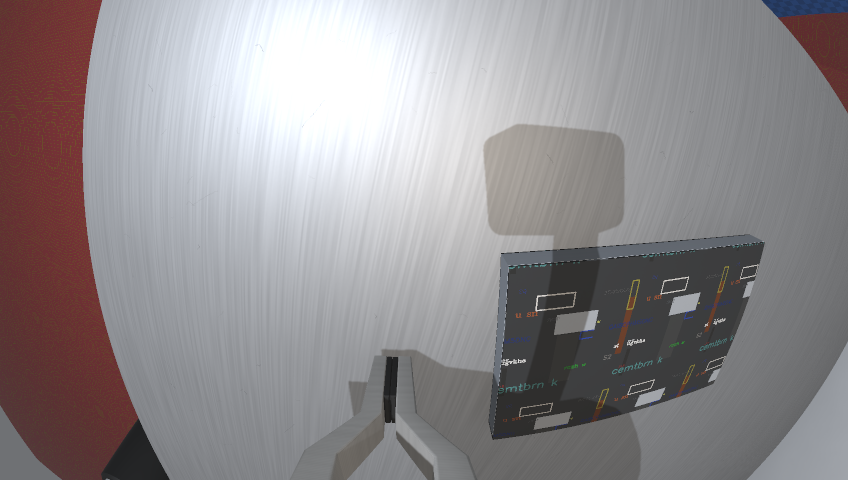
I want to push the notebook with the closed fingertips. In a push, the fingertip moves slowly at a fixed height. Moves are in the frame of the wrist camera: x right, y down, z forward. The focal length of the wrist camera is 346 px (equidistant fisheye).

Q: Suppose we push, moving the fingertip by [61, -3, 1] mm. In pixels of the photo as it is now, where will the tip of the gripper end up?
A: [541, 358]

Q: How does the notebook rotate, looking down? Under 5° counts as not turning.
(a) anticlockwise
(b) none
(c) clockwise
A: b

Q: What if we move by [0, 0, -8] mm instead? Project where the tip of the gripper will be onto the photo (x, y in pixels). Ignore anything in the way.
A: [391, 377]

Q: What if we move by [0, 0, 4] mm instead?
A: [393, 367]

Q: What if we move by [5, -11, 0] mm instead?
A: [405, 344]

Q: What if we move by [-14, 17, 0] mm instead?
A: [359, 404]
